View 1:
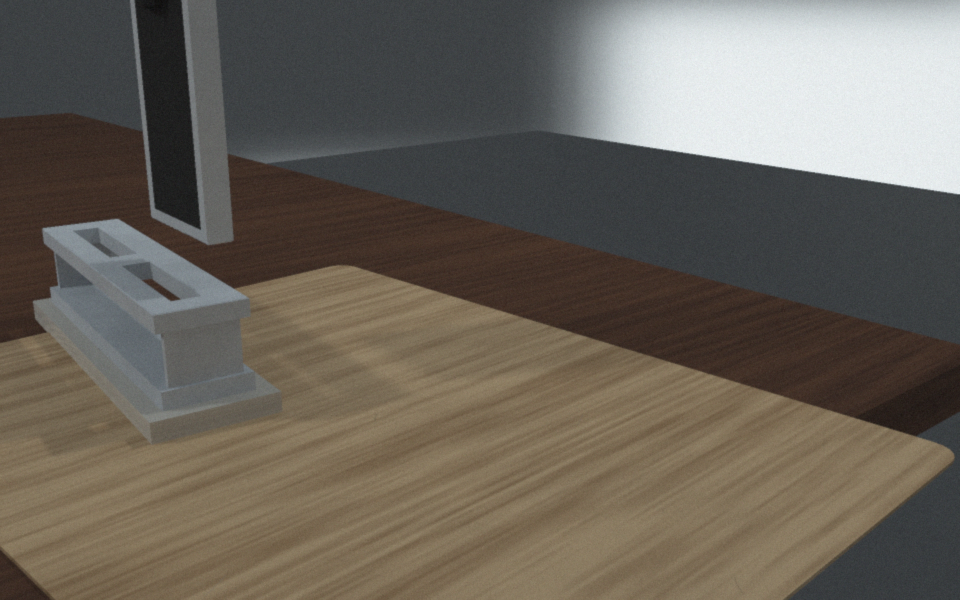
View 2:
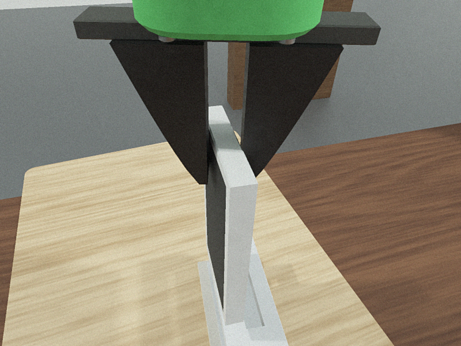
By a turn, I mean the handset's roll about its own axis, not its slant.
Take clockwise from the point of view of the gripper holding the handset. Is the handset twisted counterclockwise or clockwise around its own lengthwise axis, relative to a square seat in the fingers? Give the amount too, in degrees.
counterclockwise, 14°
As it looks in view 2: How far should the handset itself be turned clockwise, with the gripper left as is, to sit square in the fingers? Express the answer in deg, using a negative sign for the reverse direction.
+14
